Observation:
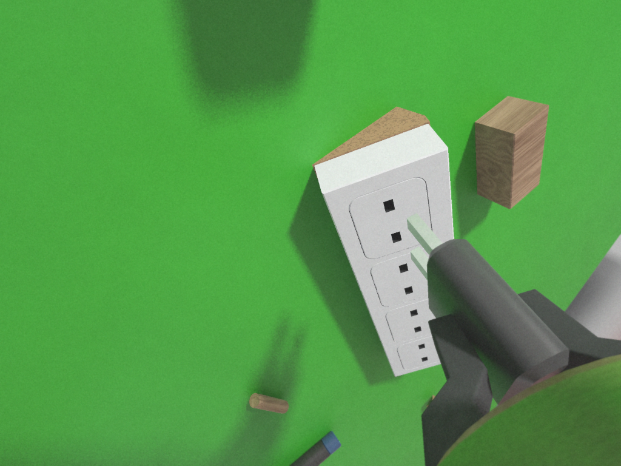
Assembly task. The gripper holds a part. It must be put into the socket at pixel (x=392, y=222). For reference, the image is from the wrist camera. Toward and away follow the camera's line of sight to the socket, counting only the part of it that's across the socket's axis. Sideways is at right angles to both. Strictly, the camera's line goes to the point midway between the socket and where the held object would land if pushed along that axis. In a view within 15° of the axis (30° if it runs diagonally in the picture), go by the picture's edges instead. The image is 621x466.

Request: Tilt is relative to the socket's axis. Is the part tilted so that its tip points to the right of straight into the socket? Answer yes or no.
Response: no

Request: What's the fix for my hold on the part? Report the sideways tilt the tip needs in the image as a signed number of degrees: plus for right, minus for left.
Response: 10.3°

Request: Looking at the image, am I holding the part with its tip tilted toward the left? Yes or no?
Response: Yes

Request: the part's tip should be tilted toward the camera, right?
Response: no

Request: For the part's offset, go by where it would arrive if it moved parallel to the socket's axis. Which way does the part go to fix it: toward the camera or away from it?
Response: Away from the camera, 19 mm.

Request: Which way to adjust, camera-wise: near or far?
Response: Far.

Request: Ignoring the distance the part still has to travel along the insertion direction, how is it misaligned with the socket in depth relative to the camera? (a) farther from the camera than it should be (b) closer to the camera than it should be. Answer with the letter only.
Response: b
